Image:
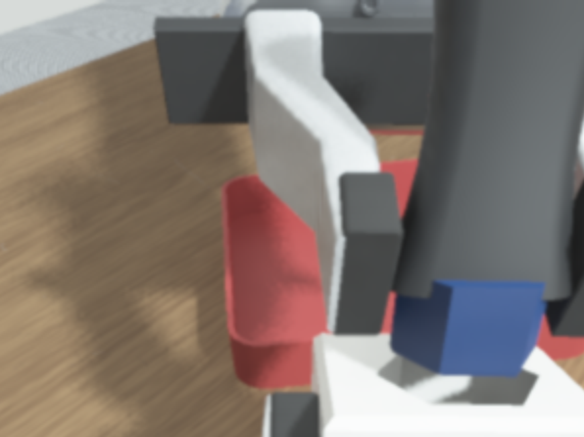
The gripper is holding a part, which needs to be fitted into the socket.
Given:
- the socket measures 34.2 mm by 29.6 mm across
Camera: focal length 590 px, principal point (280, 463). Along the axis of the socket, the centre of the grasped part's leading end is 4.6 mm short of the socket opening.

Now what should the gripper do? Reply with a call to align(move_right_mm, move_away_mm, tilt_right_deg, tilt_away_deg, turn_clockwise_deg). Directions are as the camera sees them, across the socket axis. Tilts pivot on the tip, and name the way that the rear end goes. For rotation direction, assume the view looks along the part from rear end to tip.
align(0.0, -0.3, -1, 0, 0)
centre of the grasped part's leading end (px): (461, 353)
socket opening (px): (457, 374)
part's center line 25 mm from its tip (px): (484, 220)
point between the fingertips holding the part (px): (483, 290)
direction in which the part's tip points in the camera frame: [-0.01, 0.86, 0.51]
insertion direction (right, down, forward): [0.00, 0.86, 0.51]
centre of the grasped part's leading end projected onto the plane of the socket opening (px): (457, 374)
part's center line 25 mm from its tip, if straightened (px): (483, 220)
